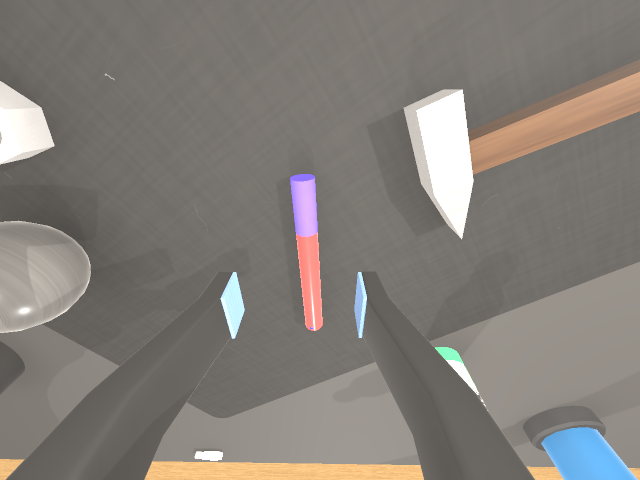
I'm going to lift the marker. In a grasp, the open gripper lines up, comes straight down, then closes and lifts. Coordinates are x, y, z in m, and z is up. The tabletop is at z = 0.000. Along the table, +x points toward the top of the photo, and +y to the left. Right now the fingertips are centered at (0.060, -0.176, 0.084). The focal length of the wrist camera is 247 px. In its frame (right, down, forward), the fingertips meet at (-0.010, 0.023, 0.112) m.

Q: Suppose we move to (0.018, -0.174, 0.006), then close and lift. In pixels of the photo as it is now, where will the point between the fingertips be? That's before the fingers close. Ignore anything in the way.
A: (304, 263)

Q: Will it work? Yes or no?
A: Yes

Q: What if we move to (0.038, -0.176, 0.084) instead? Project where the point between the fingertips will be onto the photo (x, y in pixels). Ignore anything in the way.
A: (300, 324)

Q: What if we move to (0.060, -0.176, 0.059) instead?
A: (301, 259)

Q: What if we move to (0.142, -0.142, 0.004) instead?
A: (240, 82)

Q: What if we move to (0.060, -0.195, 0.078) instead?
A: (338, 283)

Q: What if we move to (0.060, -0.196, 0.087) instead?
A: (342, 296)

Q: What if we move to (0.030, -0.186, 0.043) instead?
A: (319, 283)

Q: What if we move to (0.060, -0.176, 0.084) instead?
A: (297, 291)

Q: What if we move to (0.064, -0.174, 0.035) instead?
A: (300, 232)
